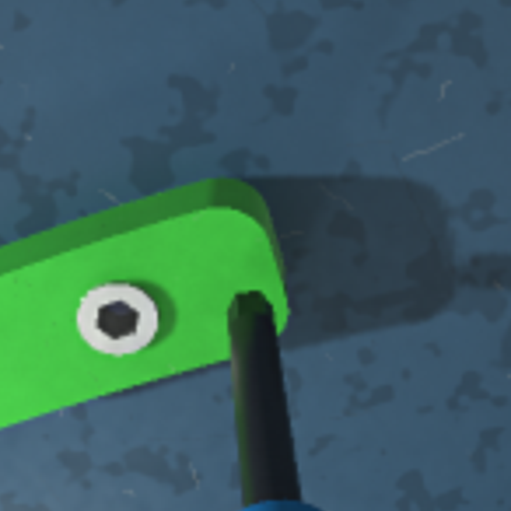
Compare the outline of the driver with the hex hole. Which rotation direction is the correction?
Counterclockwise

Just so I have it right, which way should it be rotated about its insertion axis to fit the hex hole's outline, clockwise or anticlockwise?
Anticlockwise

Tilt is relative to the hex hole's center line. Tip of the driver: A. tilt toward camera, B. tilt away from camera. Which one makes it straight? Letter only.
B

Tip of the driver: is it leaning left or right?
Left.

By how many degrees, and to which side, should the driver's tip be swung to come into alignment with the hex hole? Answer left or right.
3 degrees, right

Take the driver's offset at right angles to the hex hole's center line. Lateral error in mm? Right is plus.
25.5 mm

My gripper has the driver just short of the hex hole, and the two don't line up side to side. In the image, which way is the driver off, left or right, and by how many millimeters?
Right, 25.5 mm

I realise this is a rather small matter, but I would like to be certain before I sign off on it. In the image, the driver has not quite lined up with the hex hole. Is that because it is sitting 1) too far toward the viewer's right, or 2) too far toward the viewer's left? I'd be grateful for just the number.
1

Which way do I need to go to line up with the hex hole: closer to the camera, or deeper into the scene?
Deeper into the scene.
